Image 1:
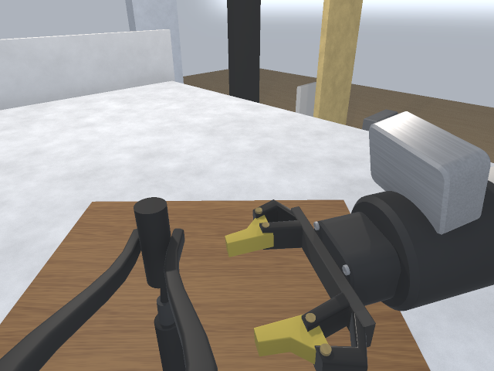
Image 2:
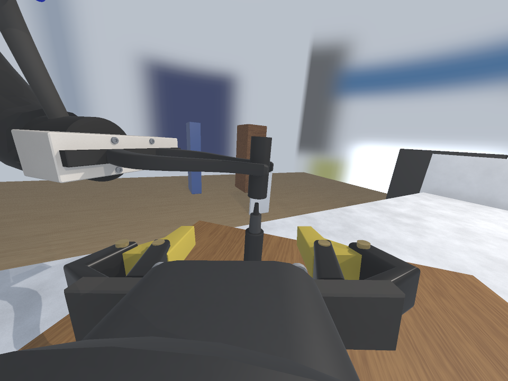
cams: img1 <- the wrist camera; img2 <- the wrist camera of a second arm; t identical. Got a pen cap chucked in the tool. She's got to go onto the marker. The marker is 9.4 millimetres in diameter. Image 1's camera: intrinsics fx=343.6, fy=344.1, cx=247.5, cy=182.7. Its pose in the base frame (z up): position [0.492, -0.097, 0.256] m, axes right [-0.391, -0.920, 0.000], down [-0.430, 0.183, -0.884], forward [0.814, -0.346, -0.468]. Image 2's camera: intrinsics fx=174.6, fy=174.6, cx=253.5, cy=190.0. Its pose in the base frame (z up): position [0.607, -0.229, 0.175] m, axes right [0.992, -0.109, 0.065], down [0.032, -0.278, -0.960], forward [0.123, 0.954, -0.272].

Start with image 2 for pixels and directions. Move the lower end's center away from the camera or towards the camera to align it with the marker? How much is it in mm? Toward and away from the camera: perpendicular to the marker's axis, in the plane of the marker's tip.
0.0 mm
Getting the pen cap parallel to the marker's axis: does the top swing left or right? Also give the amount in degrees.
0.0°
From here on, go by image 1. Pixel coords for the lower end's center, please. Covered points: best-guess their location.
[161, 278]
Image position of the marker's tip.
[162, 286]
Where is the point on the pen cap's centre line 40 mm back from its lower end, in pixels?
[150, 209]
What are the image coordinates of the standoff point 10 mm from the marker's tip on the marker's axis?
[160, 270]
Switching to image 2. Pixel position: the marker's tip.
[256, 203]
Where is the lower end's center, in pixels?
[257, 196]
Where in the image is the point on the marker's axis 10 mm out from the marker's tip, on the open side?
[257, 190]
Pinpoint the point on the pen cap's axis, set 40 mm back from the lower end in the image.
[261, 139]
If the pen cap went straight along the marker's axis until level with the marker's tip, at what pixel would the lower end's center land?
[256, 203]
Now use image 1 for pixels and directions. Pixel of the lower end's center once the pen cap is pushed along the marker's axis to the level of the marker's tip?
[162, 286]
